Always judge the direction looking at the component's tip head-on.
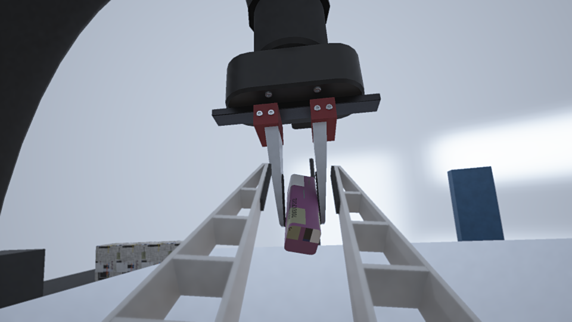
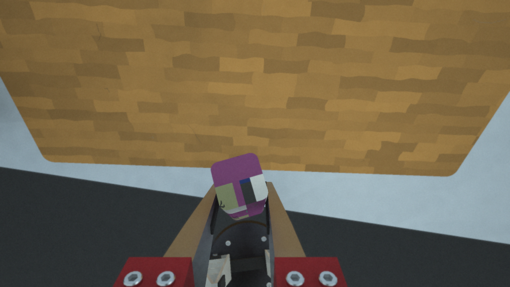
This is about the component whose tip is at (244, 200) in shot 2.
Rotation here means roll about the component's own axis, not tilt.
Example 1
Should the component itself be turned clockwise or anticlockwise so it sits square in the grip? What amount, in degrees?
Anticlockwise, 16°
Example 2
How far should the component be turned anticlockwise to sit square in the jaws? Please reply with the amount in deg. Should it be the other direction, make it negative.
16
